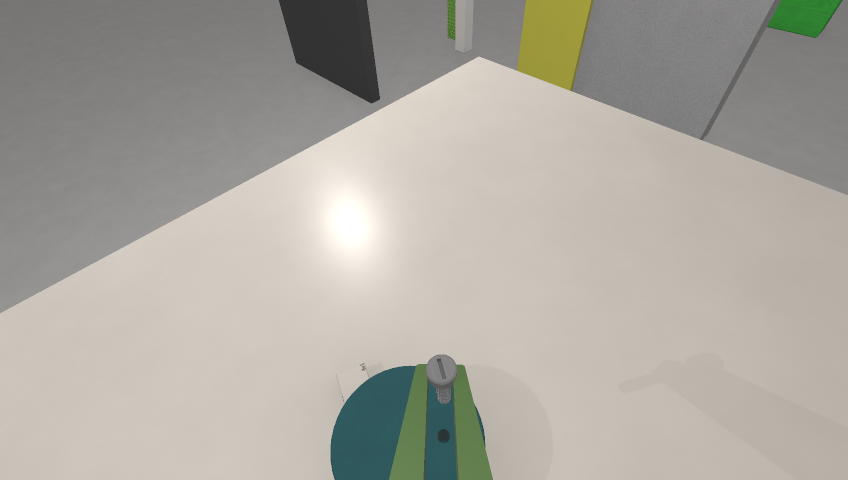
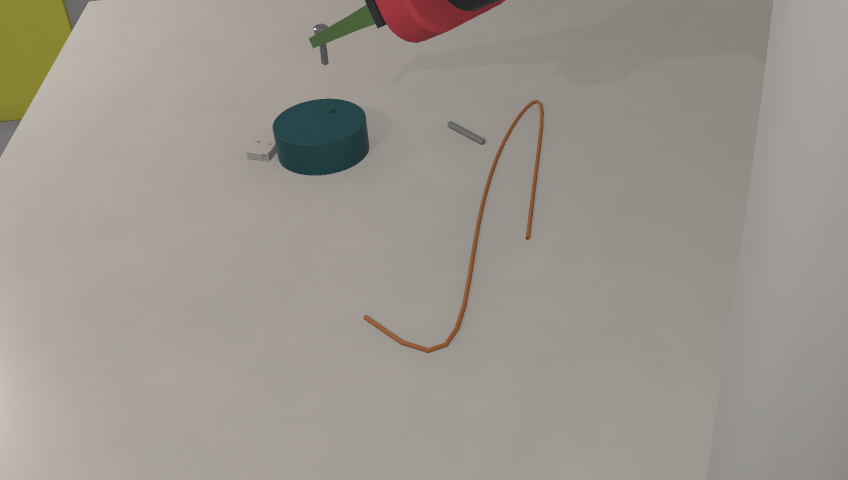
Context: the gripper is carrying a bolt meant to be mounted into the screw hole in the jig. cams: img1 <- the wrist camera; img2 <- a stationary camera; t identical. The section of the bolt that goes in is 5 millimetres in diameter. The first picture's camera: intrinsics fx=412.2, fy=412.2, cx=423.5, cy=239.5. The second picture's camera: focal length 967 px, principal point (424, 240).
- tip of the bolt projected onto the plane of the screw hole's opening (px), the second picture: (331, 109)
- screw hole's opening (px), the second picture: (333, 111)
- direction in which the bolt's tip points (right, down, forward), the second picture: [0.04, 0.77, 0.64]
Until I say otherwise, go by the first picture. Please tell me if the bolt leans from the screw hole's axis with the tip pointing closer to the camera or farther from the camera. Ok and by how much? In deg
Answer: farther, 4 degrees
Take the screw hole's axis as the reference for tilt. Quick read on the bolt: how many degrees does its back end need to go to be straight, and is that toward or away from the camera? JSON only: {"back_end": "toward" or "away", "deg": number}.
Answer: {"back_end": "away", "deg": 4}
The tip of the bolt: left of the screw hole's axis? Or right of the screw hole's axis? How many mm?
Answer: right, 0.6 mm
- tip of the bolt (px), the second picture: (325, 63)
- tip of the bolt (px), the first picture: (444, 396)
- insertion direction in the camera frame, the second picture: [0.07, 0.80, 0.59]
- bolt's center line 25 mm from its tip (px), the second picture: (321, 30)
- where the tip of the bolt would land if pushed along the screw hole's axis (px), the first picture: (444, 428)
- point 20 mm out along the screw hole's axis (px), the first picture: (443, 419)
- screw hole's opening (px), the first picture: (443, 436)
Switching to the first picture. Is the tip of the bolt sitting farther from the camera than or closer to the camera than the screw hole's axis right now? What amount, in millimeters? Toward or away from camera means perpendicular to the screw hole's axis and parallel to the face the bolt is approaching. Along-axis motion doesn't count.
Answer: farther, 2.8 mm
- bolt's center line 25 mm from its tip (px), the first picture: (441, 371)
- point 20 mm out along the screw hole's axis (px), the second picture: (330, 85)
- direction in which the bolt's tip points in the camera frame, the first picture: [0.07, 0.61, 0.79]
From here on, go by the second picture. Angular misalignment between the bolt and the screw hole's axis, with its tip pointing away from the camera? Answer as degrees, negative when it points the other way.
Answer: +4
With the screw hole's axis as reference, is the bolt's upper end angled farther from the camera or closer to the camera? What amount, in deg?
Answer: closer, 4 degrees
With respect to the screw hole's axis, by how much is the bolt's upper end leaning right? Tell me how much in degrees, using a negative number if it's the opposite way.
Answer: +1
